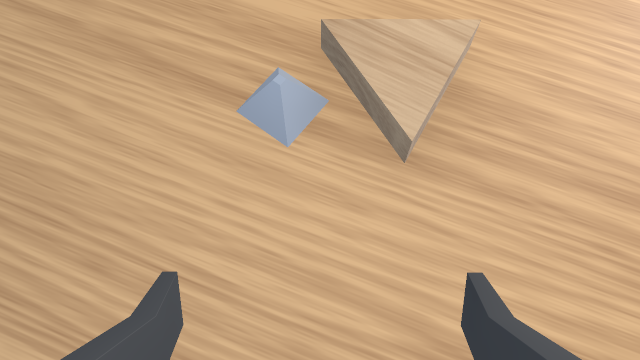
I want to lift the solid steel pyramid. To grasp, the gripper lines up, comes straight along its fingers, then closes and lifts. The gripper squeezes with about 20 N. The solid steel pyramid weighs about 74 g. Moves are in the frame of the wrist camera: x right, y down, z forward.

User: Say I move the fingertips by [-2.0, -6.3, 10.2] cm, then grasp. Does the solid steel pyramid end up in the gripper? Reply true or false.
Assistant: false

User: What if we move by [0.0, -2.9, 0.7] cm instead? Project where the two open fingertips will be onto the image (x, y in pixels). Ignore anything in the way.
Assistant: [186, 191] and [457, 191]

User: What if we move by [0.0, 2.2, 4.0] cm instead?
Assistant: [211, 336] and [432, 336]

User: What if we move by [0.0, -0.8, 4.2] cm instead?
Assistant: [211, 247] and [431, 248]

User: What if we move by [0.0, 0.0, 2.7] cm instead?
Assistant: [202, 280] and [441, 280]
